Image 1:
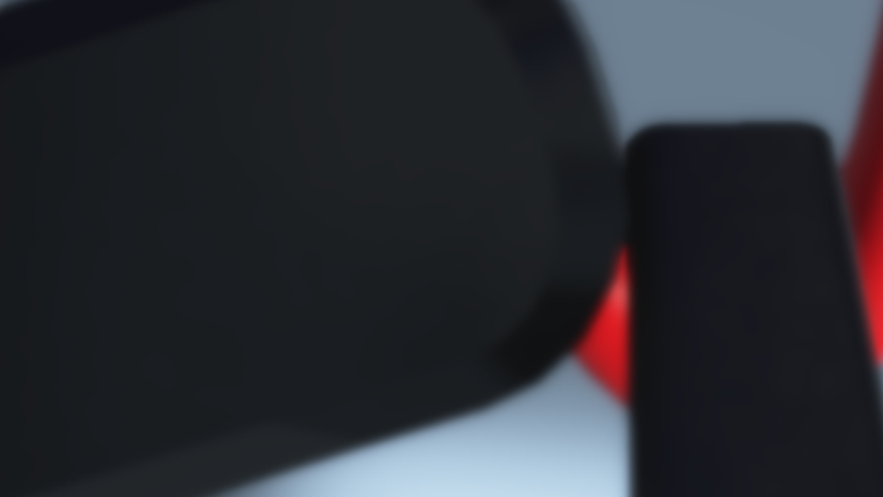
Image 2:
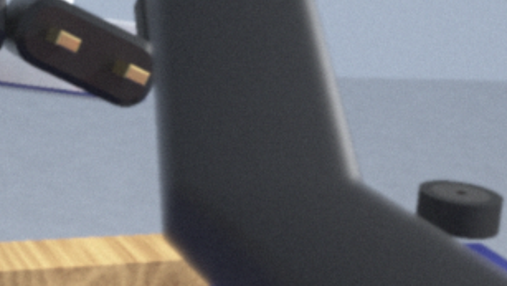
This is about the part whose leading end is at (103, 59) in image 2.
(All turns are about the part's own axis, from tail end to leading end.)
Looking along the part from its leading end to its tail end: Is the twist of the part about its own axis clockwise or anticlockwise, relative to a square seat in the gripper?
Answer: Clockwise
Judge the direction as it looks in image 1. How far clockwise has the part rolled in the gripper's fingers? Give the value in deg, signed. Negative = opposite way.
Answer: -17.1
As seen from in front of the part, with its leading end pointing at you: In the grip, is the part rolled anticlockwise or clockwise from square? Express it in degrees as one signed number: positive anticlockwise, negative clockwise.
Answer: -17.1
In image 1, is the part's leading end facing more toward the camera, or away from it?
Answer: Away
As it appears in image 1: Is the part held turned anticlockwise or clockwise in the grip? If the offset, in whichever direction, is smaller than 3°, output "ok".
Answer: Anticlockwise
